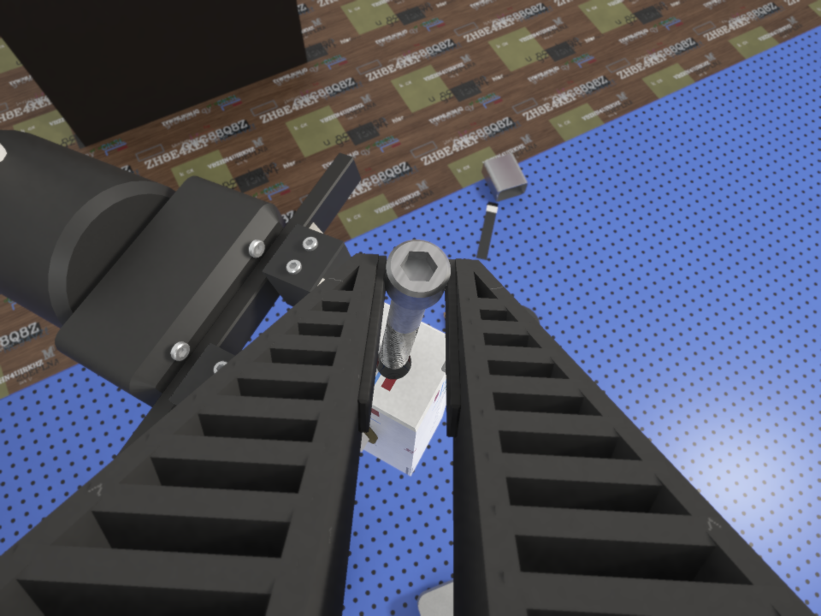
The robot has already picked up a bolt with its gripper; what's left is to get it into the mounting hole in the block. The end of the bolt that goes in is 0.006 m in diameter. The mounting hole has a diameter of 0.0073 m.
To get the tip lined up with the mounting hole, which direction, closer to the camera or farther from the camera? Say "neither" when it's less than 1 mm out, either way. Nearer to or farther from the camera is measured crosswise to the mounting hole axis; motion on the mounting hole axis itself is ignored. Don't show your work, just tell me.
closer
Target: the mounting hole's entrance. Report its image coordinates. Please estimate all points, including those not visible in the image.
[393, 362]
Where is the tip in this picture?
[393, 356]
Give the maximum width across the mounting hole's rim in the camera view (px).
36 px
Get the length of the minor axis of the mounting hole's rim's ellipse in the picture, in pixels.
34 px
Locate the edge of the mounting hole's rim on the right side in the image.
[411, 361]
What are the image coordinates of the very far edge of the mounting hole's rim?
[393, 345]
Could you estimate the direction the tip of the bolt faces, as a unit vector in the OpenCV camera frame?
[-0.11, 0.39, 0.92]
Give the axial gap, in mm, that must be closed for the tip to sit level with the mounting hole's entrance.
0.4 mm
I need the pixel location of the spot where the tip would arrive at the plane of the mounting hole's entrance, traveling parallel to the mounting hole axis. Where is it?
[393, 356]
